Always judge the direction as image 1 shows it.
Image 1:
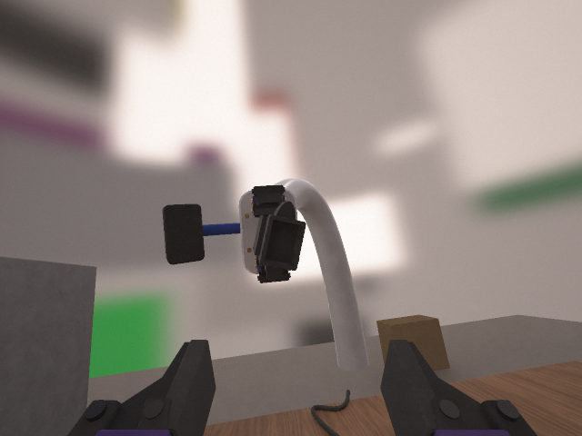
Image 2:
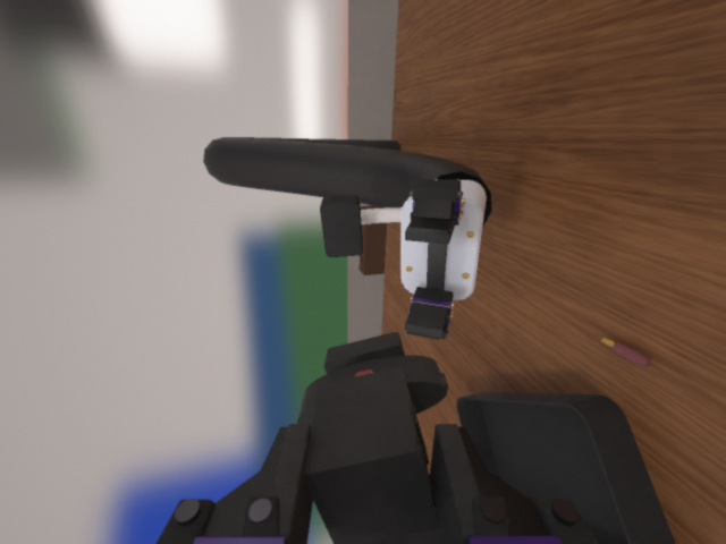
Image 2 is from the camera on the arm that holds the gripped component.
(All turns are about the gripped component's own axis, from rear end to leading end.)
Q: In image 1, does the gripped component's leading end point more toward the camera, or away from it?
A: toward
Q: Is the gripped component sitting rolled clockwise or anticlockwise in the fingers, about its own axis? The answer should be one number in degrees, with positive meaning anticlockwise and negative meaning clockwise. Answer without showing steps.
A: -16
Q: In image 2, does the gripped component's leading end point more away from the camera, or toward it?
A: away
